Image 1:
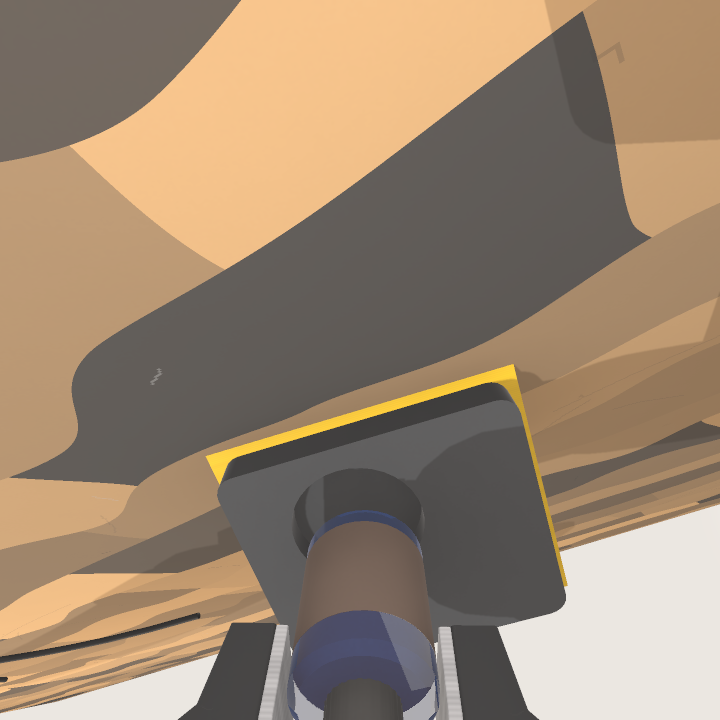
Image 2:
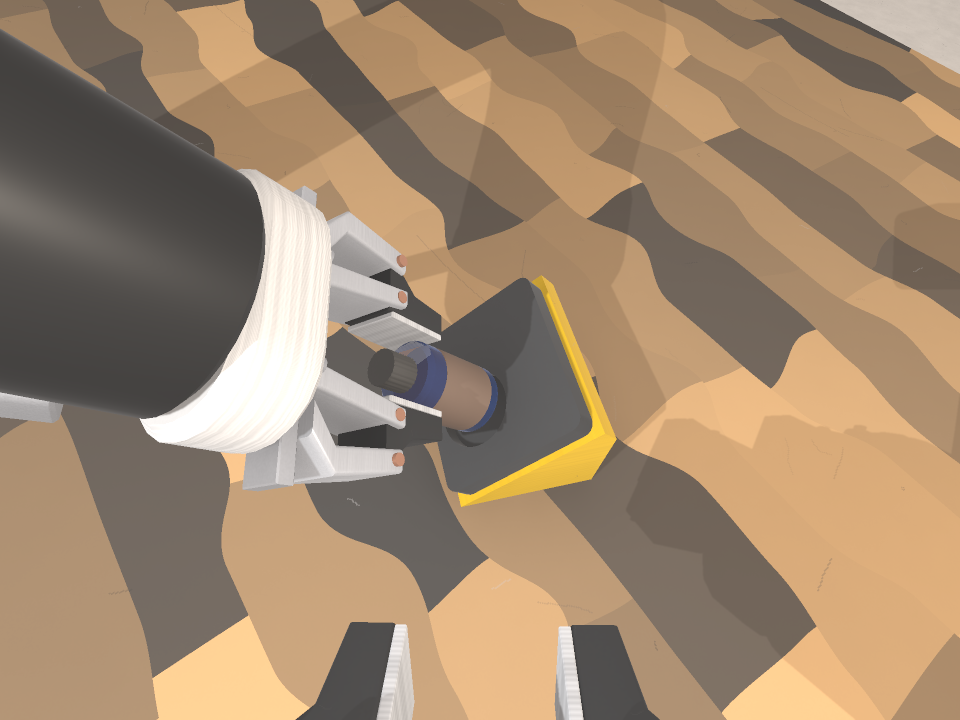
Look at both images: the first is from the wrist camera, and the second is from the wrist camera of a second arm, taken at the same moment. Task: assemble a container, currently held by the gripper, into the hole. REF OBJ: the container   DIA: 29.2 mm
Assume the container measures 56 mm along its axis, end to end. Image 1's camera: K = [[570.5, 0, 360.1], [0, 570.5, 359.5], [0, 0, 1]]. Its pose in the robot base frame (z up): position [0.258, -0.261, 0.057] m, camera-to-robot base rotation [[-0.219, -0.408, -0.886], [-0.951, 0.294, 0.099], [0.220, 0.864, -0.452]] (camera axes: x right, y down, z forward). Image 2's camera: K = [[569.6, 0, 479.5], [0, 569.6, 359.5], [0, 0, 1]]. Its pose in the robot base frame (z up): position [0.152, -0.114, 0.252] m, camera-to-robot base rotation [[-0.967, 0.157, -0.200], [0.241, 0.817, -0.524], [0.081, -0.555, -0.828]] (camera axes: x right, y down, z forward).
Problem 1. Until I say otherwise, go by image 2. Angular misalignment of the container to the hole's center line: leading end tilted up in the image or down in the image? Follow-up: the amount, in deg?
up, 2.0°

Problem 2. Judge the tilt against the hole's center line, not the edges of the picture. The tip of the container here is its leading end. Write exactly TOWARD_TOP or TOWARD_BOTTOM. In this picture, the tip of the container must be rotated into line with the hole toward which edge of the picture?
TOWARD_BOTTOM

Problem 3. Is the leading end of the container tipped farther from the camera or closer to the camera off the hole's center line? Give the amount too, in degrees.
closer, 0.5°

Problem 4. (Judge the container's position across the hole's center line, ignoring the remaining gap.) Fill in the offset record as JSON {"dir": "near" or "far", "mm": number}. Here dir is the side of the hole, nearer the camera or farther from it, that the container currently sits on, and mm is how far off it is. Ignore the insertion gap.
{"dir": "near", "mm": 3.1}

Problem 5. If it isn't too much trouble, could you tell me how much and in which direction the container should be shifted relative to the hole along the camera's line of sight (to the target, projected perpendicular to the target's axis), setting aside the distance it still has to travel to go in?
3.1 mm away from the camera

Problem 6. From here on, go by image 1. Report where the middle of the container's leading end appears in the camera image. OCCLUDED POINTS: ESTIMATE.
(364, 553)

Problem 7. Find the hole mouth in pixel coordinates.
(358, 525)

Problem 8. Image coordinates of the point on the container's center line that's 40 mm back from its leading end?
(363, 690)

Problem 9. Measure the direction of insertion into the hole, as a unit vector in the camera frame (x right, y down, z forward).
[-0.01, -0.36, 0.93]

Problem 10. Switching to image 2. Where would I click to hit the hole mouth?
(474, 408)

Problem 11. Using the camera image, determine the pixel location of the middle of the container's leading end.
(473, 400)

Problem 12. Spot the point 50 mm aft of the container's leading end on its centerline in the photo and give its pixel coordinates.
(391, 370)

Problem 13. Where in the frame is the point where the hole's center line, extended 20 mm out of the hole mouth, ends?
(445, 397)

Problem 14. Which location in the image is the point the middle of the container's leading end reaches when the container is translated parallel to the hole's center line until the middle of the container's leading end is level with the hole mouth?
(481, 403)

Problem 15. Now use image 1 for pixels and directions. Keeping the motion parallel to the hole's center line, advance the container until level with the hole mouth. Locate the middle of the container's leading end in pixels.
(364, 538)
